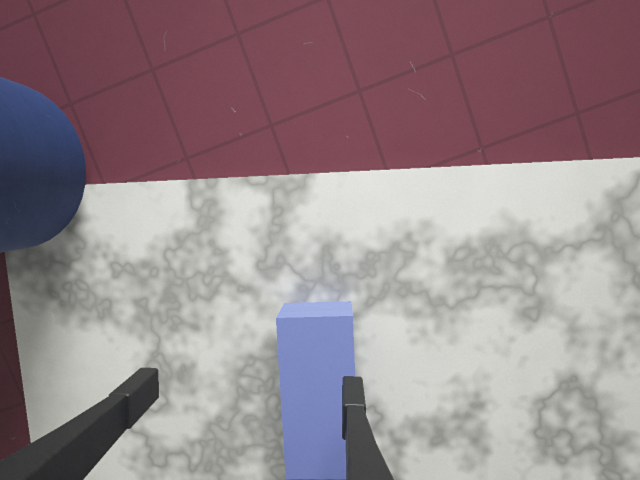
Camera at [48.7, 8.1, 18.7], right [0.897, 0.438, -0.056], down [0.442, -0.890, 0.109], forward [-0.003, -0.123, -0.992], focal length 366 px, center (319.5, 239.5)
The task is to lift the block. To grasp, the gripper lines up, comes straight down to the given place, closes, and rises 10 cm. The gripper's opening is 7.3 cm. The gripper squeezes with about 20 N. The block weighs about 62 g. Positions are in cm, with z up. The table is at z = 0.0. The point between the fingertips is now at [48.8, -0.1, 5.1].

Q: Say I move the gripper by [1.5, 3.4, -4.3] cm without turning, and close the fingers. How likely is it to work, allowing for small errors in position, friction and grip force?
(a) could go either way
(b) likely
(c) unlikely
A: a

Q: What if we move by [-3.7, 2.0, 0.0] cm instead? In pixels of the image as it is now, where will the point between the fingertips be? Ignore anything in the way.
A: [185, 302]

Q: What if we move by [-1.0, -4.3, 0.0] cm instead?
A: [184, 464]
